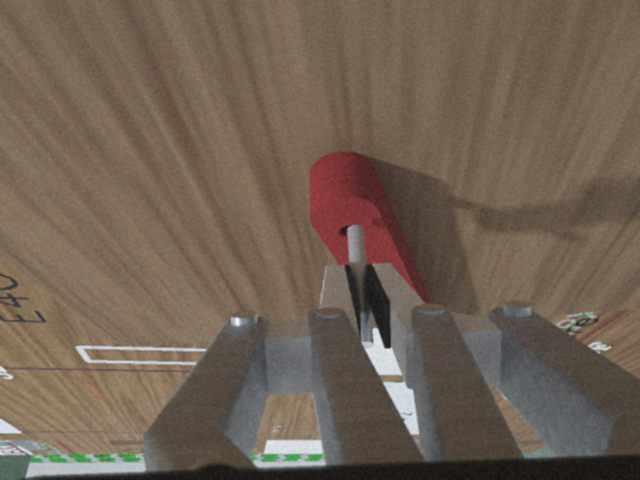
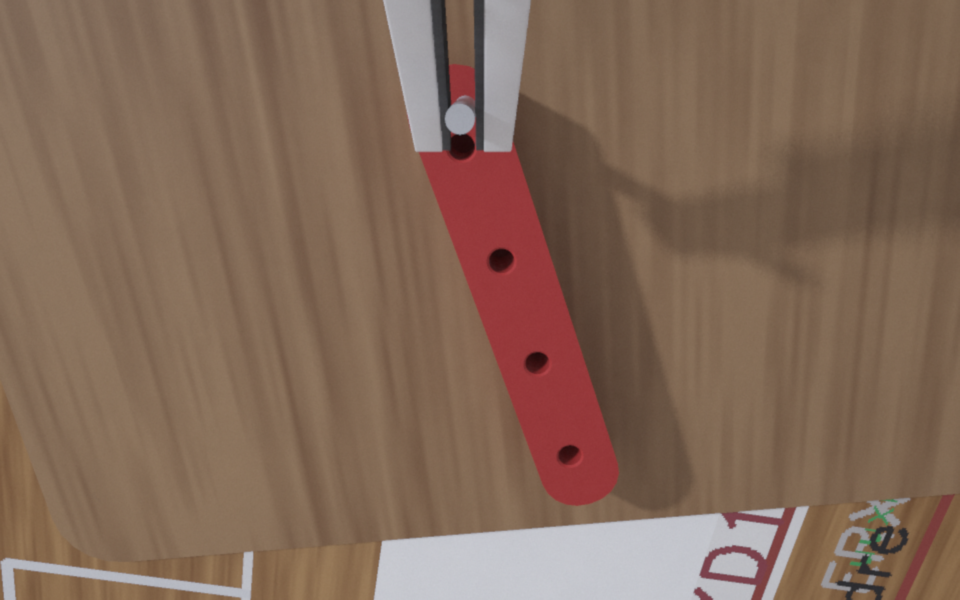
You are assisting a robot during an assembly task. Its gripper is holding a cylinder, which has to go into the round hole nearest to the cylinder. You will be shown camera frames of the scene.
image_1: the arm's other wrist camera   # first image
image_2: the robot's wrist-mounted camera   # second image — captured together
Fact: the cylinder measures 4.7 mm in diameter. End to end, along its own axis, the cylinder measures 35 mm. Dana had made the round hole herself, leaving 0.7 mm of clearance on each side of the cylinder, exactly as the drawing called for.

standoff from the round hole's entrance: 5.2 mm
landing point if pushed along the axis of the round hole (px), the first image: [354, 215]
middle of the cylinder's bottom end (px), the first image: [355, 229]
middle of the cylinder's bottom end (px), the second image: [465, 107]
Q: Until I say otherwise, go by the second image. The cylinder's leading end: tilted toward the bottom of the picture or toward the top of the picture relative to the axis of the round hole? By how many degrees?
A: 0°
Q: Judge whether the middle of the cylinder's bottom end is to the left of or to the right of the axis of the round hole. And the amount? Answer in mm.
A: 1.1 mm right
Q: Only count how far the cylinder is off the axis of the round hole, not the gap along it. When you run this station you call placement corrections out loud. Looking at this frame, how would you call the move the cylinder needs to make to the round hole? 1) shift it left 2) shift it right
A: 1
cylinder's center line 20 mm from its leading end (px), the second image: [462, 113]
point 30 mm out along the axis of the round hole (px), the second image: [456, 165]
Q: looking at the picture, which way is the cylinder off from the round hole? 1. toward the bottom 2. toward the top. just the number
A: 2
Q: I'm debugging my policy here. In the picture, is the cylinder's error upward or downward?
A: Upward
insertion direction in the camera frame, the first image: [-0.03, -0.83, 0.55]
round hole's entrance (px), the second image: [461, 147]
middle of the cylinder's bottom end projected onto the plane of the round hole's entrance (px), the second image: [466, 106]
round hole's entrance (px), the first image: [349, 232]
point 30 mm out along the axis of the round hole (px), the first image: [356, 321]
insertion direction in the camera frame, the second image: [0.00, -0.32, 0.95]
